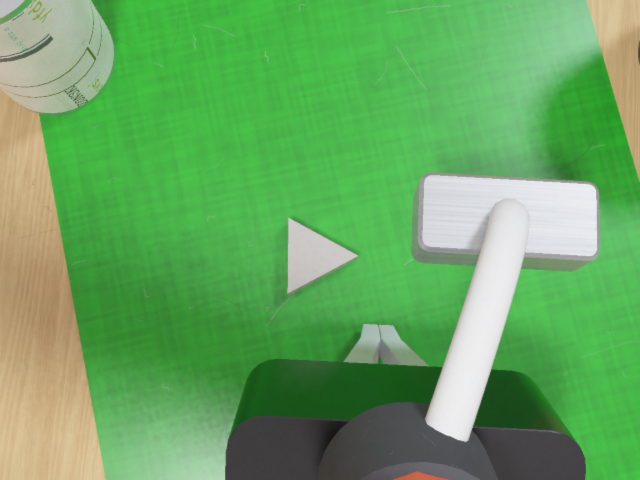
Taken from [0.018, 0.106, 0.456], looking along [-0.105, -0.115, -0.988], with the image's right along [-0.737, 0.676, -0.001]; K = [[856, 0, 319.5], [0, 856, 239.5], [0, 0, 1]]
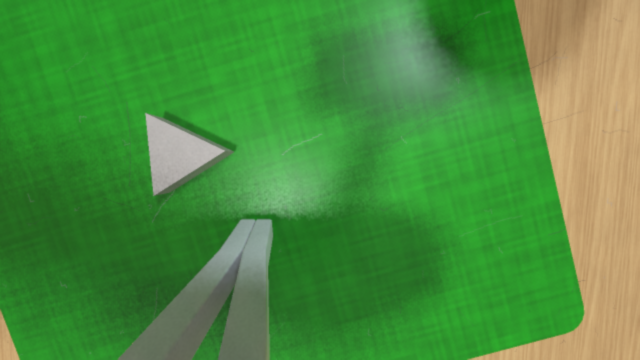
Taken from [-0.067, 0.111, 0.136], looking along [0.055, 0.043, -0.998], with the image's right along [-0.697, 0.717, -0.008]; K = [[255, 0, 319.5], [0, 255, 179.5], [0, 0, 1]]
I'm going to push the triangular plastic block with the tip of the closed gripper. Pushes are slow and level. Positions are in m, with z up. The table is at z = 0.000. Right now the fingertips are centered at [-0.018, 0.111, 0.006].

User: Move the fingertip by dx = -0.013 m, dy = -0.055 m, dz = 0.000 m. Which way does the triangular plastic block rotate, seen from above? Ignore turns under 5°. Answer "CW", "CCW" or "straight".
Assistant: CCW
